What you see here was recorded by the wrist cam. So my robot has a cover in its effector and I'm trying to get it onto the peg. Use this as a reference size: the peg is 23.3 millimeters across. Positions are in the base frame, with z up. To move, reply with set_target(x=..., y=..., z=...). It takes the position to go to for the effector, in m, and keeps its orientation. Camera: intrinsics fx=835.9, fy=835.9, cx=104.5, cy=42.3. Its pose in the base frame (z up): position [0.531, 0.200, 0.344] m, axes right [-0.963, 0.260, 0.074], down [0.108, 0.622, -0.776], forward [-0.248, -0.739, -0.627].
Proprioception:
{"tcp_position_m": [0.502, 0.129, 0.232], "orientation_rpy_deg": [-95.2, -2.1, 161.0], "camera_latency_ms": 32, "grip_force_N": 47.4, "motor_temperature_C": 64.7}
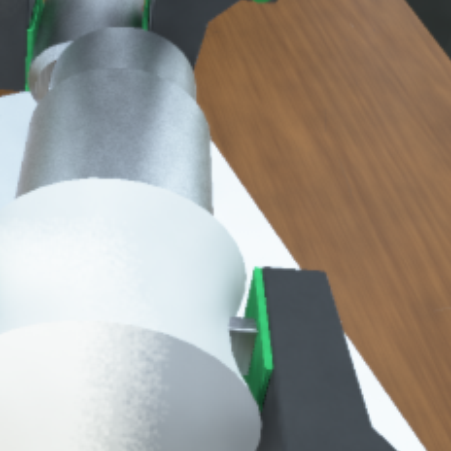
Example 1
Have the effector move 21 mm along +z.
set_target(x=0.502, y=0.129, z=0.253)
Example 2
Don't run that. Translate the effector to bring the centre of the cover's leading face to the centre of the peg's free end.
set_target(x=0.510, y=0.125, z=0.228)
